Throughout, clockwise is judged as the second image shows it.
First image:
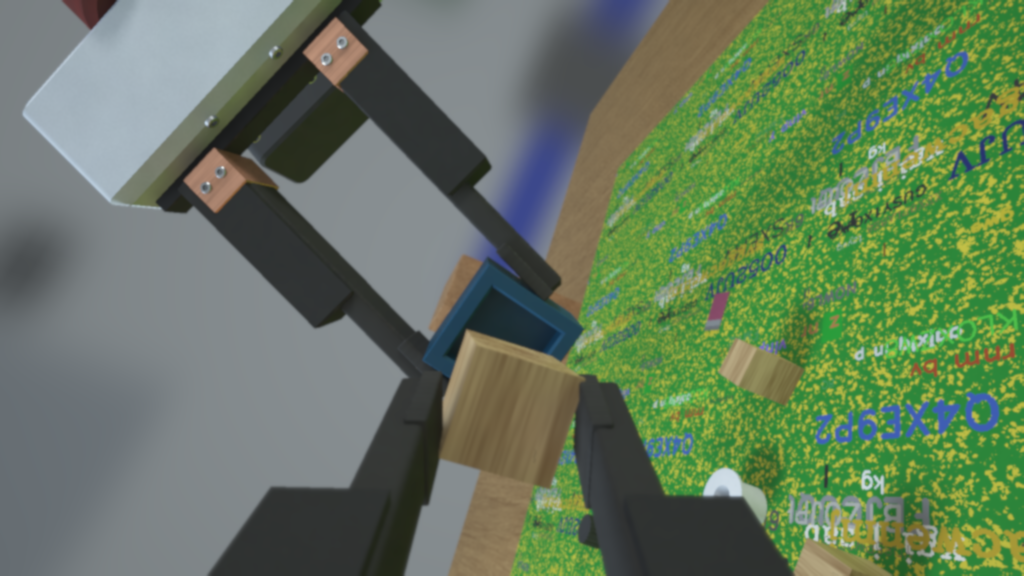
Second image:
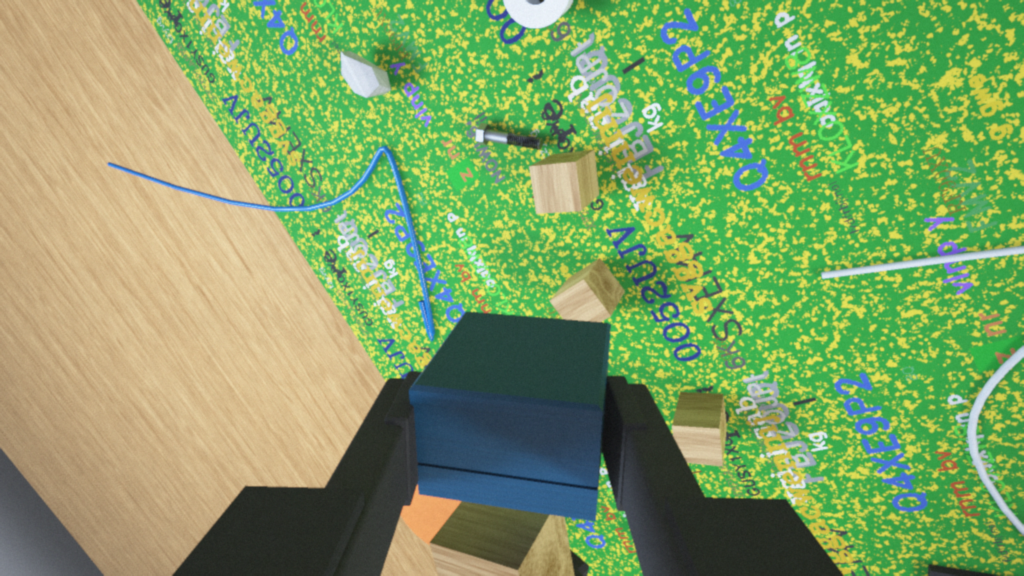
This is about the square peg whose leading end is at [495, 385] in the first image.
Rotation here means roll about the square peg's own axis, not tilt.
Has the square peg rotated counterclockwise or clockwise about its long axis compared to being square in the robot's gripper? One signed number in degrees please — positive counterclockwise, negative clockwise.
17.1
